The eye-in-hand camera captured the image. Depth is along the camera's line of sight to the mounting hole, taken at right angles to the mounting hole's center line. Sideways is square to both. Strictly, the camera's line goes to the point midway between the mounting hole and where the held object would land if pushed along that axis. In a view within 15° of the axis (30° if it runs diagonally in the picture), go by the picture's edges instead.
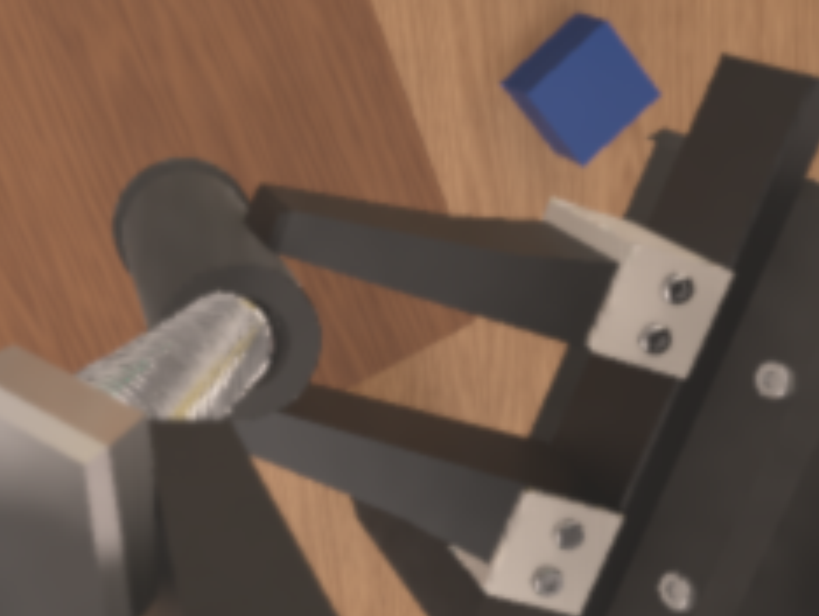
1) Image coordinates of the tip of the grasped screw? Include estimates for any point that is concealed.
(226, 339)
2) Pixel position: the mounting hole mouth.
(238, 343)
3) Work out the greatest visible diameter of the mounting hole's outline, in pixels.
92 px
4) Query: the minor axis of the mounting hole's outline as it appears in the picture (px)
86 px
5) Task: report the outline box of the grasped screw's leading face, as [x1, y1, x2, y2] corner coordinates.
[183, 293, 271, 385]
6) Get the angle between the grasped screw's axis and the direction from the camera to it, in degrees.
16.2°
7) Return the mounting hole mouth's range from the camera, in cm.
14.8 cm
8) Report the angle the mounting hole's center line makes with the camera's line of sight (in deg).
26.4°
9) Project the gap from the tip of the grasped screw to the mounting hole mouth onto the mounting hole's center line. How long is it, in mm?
4.6 mm
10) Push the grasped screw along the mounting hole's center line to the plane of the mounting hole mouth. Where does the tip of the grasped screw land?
(220, 324)
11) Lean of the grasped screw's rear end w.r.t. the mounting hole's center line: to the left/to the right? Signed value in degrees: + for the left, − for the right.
15.4
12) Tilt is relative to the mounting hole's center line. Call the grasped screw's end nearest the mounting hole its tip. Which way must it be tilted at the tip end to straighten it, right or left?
left
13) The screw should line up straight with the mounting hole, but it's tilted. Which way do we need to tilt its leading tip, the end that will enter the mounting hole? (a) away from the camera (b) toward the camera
b
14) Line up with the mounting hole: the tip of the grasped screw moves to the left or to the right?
right
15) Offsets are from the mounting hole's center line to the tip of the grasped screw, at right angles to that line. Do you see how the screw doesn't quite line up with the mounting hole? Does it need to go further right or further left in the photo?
It needs to go further right.
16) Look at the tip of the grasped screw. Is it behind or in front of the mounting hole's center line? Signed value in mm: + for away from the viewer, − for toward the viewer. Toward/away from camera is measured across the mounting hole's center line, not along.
-3.5
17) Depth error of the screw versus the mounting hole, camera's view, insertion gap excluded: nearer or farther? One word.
nearer
